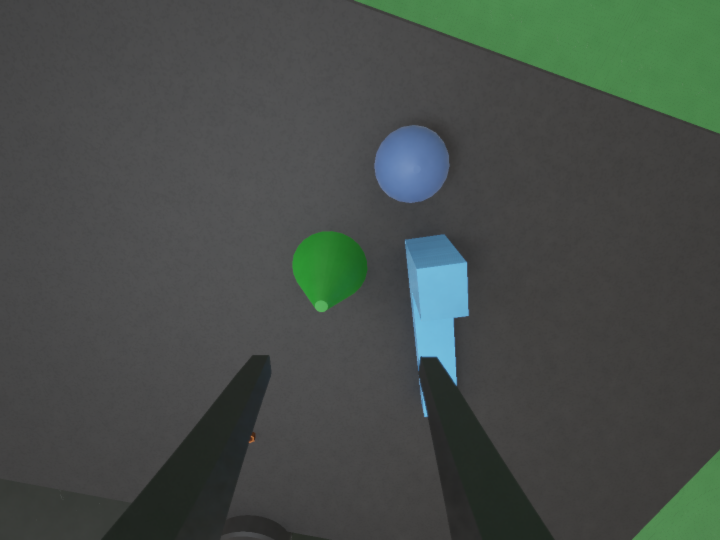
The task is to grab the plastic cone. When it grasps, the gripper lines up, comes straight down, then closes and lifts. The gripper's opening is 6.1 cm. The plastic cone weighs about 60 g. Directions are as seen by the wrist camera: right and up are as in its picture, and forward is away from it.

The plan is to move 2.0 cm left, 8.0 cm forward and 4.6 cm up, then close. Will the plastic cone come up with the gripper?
No

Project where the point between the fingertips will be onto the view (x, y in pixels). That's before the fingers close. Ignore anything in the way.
(319, 257)

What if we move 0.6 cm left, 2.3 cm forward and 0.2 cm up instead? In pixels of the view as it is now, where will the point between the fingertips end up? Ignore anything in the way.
(334, 345)

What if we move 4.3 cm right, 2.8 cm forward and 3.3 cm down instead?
(434, 415)

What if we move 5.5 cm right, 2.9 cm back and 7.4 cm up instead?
(511, 161)

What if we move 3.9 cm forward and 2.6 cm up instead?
(348, 294)

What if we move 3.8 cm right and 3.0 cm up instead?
(438, 291)

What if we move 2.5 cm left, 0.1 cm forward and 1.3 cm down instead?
(284, 393)
